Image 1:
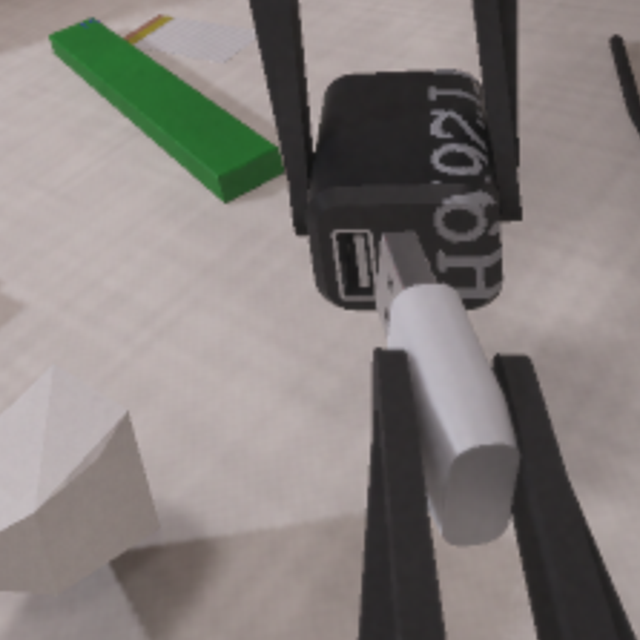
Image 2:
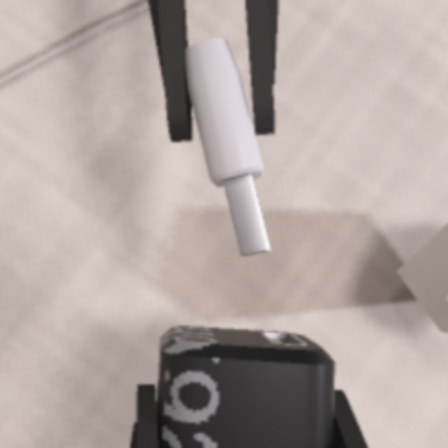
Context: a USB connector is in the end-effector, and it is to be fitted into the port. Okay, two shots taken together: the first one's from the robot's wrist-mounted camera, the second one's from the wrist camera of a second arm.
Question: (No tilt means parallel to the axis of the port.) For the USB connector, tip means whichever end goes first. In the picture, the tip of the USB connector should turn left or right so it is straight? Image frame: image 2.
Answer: left
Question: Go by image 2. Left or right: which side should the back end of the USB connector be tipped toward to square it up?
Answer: Right
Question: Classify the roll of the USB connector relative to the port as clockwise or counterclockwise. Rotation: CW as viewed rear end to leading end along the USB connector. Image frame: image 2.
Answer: clockwise
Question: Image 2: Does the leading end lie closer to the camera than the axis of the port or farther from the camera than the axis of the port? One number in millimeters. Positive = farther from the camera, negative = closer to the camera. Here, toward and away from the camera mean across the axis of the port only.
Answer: -13.4
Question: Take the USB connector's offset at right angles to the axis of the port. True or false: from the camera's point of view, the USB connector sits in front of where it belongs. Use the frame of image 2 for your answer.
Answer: True
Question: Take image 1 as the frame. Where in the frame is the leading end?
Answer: (394, 268)
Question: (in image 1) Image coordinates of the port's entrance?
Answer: (355, 265)
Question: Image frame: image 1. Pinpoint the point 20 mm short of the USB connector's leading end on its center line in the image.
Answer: (440, 389)
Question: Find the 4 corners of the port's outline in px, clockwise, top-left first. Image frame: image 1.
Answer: (335, 232), (368, 232), (375, 296), (343, 296)
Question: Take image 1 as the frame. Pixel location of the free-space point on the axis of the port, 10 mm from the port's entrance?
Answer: (352, 313)
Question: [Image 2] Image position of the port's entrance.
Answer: (282, 338)
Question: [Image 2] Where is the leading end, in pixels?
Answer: (255, 252)
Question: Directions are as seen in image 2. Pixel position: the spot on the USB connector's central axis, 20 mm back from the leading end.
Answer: (226, 132)
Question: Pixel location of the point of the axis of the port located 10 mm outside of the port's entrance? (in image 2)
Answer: (284, 280)
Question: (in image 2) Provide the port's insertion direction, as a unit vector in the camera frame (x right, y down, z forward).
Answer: [-0.05, 0.99, -0.09]
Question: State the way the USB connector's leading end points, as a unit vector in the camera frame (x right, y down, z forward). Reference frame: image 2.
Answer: [0.21, 0.97, -0.12]
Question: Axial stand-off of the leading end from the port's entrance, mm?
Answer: 14.8 mm
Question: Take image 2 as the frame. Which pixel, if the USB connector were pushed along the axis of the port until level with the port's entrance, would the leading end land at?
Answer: (252, 347)
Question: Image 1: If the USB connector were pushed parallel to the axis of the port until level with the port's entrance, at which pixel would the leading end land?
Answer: (396, 197)
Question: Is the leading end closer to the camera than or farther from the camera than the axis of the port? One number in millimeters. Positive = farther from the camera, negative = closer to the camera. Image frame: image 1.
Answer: -13.2
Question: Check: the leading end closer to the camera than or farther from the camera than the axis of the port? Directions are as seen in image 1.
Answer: closer
